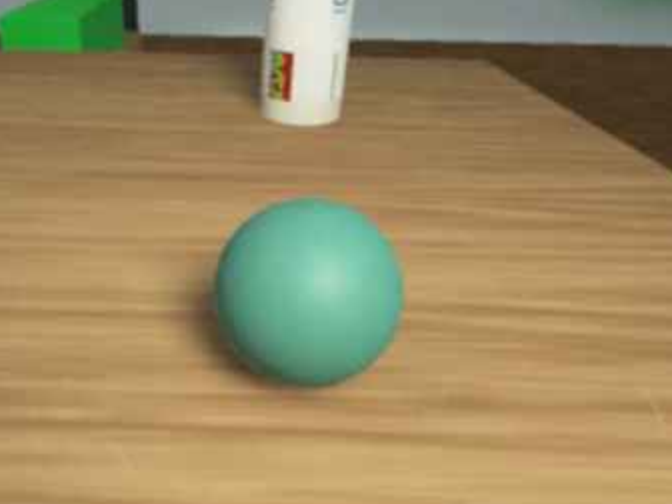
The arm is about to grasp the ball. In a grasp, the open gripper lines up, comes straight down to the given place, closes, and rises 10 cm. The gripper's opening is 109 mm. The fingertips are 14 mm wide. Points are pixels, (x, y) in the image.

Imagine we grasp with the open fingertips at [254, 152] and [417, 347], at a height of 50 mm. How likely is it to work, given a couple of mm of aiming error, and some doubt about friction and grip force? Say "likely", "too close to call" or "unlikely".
unlikely
